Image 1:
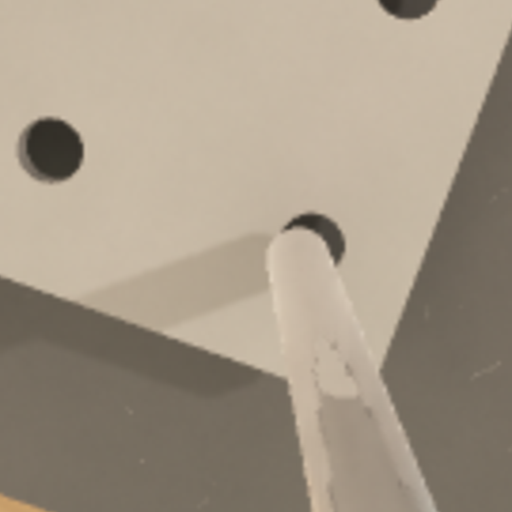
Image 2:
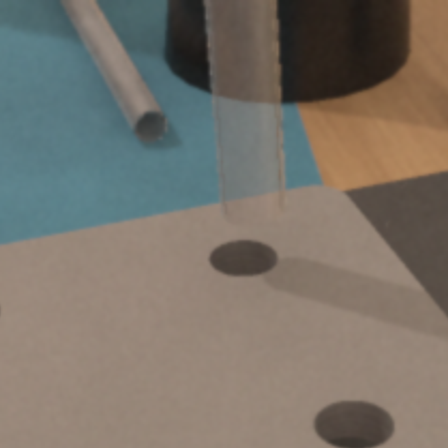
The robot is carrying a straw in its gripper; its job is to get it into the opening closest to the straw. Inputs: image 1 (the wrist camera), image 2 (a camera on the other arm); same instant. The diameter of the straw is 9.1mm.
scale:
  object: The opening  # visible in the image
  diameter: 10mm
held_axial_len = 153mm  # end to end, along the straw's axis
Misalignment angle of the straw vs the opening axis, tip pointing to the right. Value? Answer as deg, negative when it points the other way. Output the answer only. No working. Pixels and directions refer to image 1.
-6.3
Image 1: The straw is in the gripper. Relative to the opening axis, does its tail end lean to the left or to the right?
right
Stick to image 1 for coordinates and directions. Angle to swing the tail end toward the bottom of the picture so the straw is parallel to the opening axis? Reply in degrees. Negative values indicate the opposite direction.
-0.3
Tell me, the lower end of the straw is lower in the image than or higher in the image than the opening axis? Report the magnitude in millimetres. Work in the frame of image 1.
lower, 0.5 mm
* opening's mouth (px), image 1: [311, 245]
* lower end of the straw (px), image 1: [298, 258]
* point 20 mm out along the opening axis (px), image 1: [304, 271]
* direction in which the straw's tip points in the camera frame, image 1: [-0.10, -0.16, 0.98]
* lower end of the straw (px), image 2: [253, 211]
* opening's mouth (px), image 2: [243, 258]
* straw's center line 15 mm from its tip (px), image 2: [247, 108]
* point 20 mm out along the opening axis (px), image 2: [244, 131]
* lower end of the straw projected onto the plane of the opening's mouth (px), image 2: [253, 261]
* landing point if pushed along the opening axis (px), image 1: [301, 248]
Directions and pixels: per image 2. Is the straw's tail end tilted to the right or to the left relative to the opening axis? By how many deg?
left, 3.8°
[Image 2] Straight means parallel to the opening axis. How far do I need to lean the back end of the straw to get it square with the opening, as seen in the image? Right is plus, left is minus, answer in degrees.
3.8°
